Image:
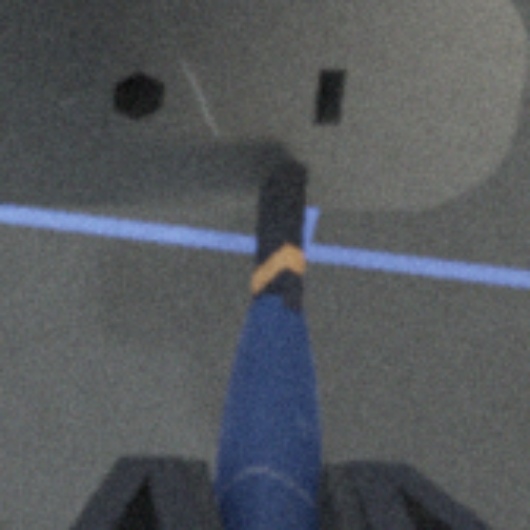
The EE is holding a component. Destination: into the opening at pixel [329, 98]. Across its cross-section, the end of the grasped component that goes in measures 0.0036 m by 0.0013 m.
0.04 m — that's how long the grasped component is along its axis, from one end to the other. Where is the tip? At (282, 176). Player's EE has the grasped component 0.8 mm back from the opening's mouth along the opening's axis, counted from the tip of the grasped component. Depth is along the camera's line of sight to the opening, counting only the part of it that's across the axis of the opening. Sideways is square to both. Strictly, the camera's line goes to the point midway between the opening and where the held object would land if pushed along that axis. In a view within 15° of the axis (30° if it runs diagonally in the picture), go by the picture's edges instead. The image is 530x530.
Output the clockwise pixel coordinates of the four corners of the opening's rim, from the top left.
(320, 71), (345, 71), (338, 124), (314, 124)
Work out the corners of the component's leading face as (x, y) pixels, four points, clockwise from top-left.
(258, 186), (290, 157), (307, 165), (275, 194)
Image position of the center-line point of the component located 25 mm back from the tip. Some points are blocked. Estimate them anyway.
(267, 495)
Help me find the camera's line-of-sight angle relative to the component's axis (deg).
48°
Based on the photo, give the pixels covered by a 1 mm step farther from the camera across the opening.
13.5
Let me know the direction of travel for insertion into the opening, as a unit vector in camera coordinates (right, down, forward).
[0.03, -0.46, 0.89]
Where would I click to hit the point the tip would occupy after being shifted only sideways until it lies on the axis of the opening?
(332, 103)
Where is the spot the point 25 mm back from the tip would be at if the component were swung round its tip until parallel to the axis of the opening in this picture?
(361, 398)
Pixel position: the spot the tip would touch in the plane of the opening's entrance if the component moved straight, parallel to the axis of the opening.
(280, 170)
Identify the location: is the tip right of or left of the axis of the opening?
left
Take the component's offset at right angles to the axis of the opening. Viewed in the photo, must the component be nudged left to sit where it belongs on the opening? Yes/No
No
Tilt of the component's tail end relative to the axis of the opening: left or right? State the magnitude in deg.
left, 16°
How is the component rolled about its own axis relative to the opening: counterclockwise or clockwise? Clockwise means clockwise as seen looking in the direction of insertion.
clockwise
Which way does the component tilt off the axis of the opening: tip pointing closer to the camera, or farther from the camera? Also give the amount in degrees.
closer, 14°
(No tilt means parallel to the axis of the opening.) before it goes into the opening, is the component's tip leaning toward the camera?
yes
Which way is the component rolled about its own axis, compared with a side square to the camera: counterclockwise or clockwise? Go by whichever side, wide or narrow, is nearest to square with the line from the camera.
clockwise
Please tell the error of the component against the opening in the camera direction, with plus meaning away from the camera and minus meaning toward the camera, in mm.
+3.9 mm
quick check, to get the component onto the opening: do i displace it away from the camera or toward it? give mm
toward the camera, 3.9 mm
